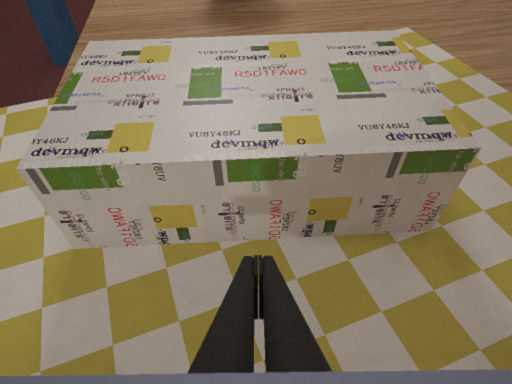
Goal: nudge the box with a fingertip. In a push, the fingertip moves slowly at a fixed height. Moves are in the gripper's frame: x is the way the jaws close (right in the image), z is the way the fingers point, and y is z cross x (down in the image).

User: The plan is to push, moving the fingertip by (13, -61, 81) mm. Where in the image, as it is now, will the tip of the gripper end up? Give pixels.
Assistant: (279, 111)

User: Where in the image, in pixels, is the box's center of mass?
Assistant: (249, 129)

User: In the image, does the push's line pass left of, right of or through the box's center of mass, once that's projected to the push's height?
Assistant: Right of it

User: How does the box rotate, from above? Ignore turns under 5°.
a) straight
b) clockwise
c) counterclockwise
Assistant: c

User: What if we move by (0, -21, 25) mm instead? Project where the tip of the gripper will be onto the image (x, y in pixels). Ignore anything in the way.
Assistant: (257, 203)

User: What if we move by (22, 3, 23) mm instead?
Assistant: (307, 257)
